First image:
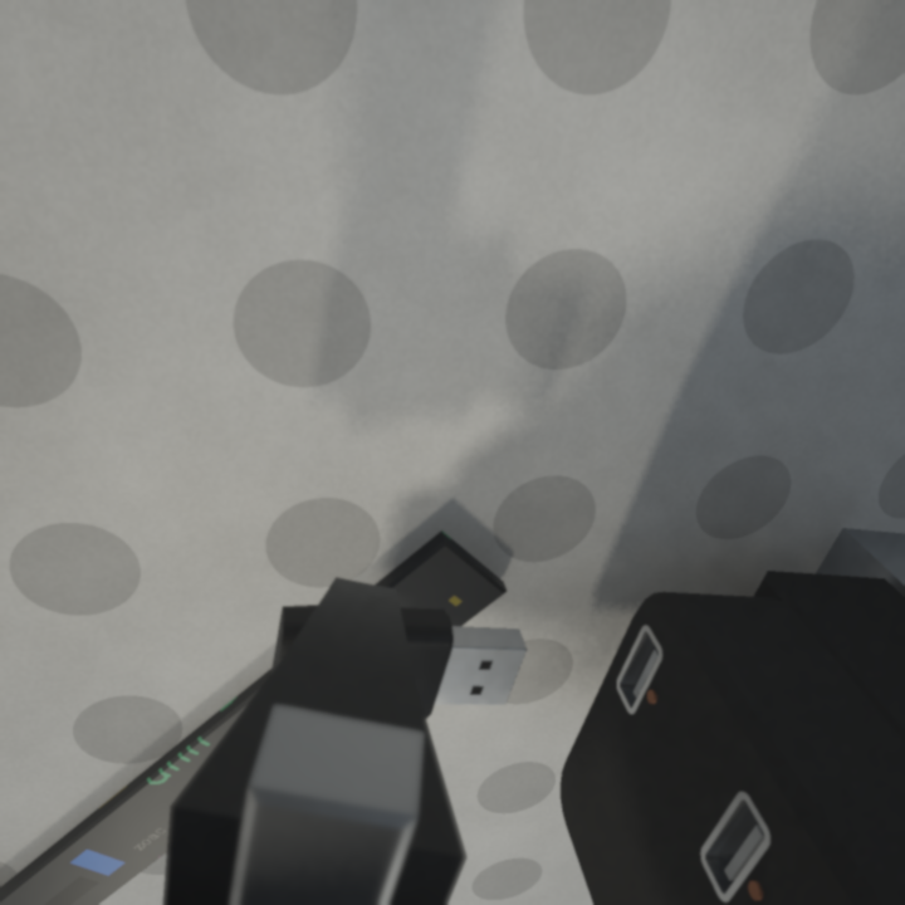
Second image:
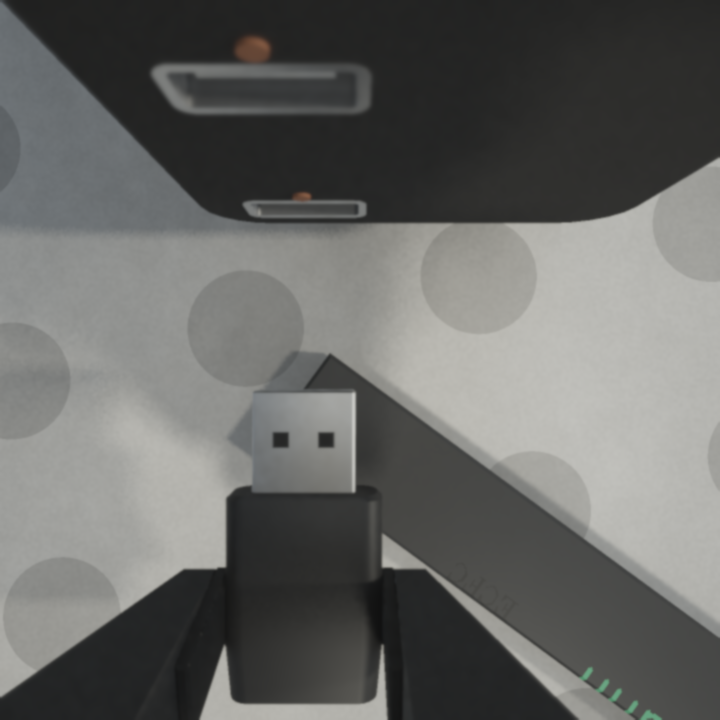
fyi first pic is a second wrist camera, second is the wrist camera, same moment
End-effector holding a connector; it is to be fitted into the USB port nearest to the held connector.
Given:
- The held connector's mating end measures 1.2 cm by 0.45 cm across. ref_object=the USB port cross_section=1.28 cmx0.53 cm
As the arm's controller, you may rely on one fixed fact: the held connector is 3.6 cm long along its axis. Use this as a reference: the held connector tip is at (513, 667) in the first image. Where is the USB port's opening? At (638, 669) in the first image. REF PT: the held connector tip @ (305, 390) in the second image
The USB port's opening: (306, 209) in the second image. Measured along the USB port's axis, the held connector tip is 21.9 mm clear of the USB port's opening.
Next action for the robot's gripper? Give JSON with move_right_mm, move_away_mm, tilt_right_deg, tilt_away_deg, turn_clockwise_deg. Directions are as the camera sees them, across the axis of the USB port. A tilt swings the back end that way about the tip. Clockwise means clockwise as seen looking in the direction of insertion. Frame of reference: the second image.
{"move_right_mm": 0.1, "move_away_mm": 0.0, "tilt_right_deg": 0, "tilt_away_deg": 0, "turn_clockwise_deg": 0}
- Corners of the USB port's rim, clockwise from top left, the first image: (646, 629), (660, 653), (631, 710), (618, 684)
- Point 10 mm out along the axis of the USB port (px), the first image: (582, 668)
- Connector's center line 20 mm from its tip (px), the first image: (384, 664)
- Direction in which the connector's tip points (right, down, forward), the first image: [0.95, 0.10, 0.28]
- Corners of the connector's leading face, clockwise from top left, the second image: (251, 390), (258, 389), (355, 389), (355, 390)
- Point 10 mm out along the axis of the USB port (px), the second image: (306, 291)
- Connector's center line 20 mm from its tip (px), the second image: (305, 557)
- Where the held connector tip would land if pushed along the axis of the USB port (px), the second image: (305, 209)
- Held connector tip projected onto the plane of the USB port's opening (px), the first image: (638, 669)
